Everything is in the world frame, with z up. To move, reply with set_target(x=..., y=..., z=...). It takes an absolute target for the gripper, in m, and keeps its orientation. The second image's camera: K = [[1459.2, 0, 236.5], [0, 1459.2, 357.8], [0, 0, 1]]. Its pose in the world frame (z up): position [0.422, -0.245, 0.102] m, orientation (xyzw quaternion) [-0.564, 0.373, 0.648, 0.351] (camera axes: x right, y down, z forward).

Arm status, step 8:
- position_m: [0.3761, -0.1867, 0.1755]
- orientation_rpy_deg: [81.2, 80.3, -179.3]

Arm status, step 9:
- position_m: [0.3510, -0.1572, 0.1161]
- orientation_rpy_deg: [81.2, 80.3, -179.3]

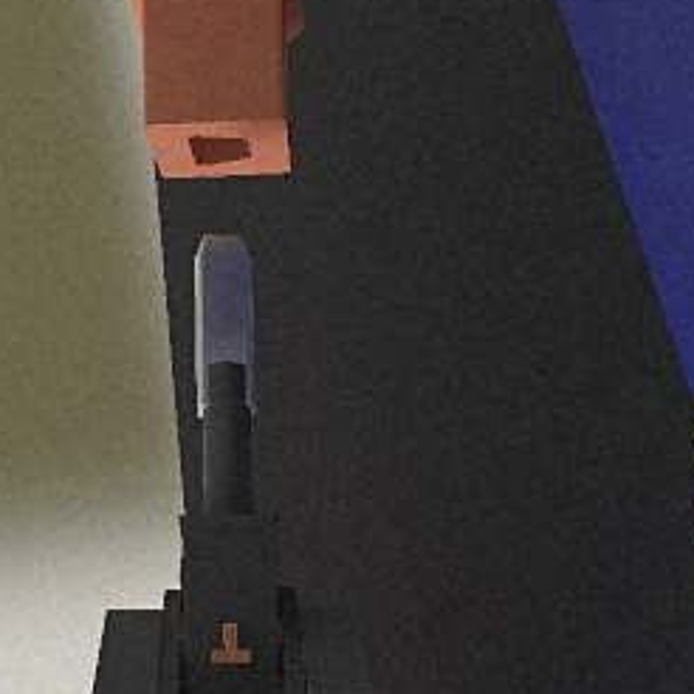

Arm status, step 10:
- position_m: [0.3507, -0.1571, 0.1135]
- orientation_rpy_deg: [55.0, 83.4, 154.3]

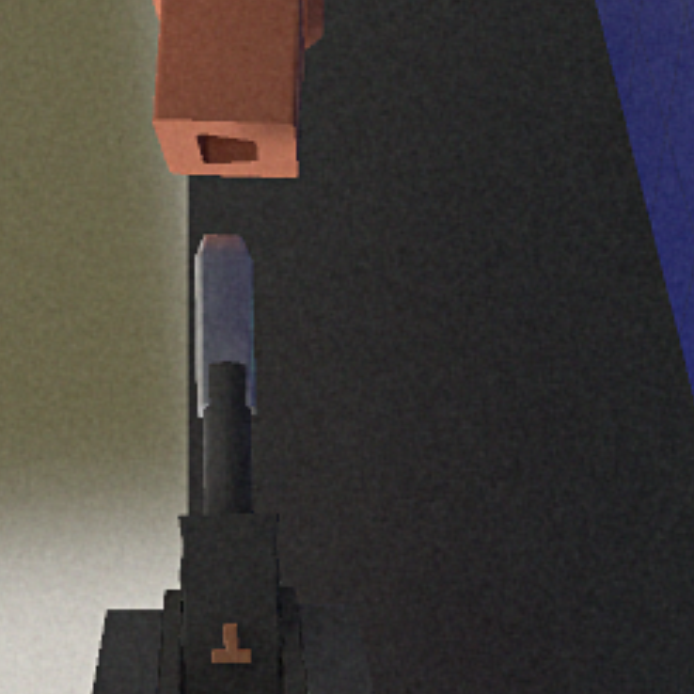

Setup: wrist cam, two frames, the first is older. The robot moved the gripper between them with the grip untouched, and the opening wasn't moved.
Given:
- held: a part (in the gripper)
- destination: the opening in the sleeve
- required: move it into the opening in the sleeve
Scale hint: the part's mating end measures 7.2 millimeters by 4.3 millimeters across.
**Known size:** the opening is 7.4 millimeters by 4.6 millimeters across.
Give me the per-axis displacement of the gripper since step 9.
[-0.0003, 0.0001, -0.0026]
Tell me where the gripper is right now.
[0.3507, -0.1571, 0.1135]
